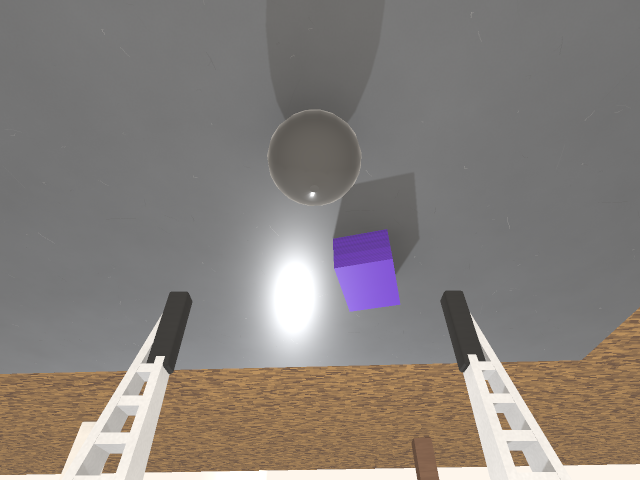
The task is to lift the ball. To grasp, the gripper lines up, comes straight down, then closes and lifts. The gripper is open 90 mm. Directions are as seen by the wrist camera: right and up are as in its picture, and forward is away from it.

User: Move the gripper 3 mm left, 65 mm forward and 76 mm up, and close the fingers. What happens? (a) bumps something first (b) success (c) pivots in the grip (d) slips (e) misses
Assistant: b

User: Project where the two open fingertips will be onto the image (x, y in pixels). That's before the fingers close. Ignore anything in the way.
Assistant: [228, 135] and [395, 135]

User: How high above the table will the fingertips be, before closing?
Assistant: 3 mm
